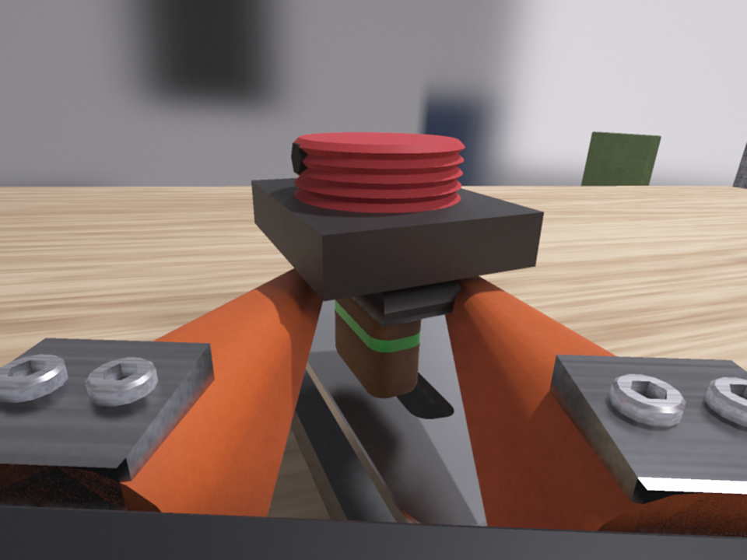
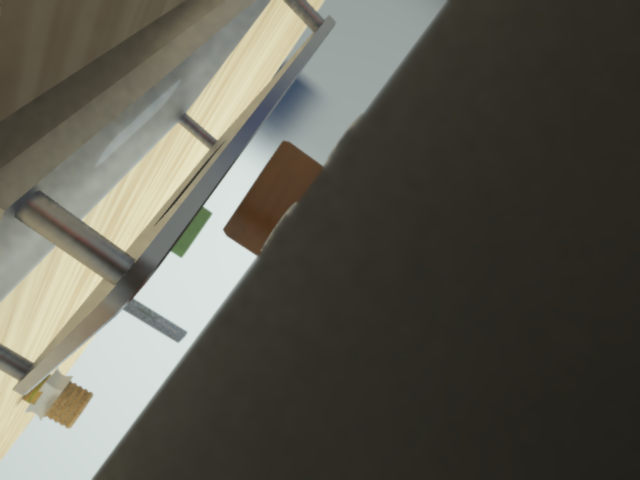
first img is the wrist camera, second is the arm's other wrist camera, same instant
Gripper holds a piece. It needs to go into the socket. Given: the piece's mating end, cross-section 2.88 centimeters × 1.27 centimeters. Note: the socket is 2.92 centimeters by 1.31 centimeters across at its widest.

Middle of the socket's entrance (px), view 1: x=410, y=387
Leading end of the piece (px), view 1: x=373, y=366
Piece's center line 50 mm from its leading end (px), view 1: x=377, y=167
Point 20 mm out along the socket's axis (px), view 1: x=424, y=319
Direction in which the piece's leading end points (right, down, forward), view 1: [-0.02, 0.93, 0.37]
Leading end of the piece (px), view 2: x=254, y=182
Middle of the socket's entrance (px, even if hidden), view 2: x=202, y=189
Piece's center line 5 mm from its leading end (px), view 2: x=272, y=195
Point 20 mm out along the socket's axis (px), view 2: x=265, y=240
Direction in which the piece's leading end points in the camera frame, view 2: [-0.81, -0.56, -0.19]
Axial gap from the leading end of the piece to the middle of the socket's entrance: 7 mm
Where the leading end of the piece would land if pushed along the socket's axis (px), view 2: x=229, y=161
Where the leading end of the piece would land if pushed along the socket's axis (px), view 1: x=369, y=391

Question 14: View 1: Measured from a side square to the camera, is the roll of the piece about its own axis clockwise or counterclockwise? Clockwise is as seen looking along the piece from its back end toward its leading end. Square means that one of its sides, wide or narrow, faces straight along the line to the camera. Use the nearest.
Counterclockwise

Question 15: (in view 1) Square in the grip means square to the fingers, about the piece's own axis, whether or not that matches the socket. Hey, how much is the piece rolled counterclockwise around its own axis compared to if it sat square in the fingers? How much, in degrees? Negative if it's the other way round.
26.8

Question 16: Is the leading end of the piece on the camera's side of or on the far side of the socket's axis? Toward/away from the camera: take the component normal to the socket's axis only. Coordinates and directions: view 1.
Camera's side

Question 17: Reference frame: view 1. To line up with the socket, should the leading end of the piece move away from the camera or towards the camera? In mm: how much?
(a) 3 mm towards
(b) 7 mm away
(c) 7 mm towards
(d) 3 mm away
b

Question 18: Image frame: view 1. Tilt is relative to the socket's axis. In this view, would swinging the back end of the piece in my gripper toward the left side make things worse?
Yes

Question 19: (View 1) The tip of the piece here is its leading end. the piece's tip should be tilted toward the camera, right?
yes

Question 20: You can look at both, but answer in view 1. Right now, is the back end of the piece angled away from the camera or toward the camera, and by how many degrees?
Toward the camera, 5.5 degrees

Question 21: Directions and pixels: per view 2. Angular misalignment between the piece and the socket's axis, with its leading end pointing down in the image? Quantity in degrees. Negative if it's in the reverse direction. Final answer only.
5.8

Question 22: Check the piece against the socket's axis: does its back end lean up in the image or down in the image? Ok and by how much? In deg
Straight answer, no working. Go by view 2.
Up, 5.8°

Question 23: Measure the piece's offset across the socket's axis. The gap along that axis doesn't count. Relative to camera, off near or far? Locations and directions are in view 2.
Near
